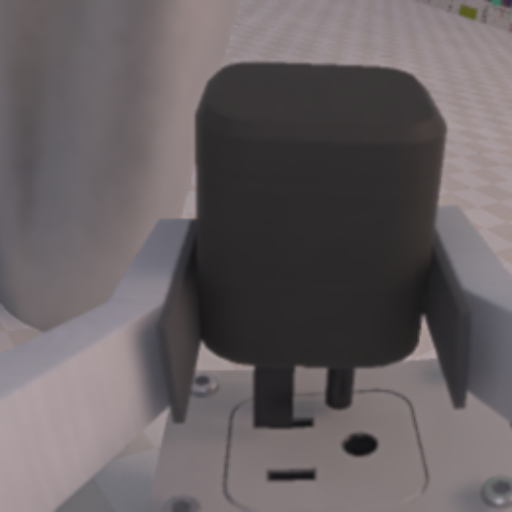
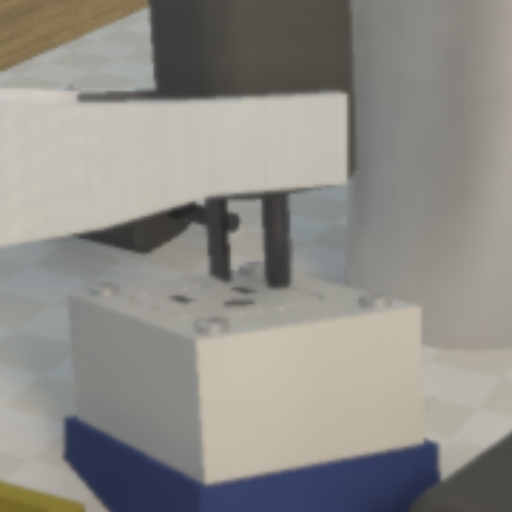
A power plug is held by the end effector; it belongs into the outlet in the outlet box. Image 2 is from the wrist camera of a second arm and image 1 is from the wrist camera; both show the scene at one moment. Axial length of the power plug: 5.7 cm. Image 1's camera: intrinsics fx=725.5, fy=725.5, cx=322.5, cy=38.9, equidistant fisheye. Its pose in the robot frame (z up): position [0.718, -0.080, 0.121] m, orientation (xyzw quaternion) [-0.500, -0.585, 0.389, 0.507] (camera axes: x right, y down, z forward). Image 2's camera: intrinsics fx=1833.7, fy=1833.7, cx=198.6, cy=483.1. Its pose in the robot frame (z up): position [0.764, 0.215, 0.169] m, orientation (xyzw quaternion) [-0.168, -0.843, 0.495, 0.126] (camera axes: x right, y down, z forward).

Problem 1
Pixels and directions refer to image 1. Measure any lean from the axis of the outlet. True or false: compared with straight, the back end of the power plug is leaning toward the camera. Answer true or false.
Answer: true
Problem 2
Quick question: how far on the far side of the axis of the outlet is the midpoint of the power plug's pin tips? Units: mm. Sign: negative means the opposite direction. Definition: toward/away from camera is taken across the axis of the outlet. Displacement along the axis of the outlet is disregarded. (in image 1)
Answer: 9.6
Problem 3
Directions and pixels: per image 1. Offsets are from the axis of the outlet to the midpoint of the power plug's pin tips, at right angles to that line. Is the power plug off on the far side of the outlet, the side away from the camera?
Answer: Yes
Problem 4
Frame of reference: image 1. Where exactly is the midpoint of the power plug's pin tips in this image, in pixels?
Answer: (303, 402)
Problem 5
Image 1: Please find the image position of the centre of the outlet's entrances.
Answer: (323, 446)
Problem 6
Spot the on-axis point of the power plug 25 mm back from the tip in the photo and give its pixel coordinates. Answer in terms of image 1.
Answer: (310, 284)
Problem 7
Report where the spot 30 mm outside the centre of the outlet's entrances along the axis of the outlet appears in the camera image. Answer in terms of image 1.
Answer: (315, 294)
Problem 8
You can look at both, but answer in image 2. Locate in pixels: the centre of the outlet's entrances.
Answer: (224, 298)
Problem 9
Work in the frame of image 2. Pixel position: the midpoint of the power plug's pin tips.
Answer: (263, 279)
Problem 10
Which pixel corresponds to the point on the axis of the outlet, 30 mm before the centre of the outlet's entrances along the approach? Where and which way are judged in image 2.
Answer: (215, 131)
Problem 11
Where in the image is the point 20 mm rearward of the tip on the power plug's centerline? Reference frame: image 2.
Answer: (257, 172)
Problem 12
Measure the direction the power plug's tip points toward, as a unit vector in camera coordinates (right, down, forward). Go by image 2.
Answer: [0.07, 0.93, 0.37]
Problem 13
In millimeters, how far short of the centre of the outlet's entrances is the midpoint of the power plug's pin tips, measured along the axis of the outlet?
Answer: 1.9 mm
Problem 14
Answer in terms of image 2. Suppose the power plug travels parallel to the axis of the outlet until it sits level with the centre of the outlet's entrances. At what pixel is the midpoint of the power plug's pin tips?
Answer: (264, 289)
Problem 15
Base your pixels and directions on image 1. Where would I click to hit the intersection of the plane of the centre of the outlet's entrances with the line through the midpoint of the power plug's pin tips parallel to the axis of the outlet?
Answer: (304, 410)
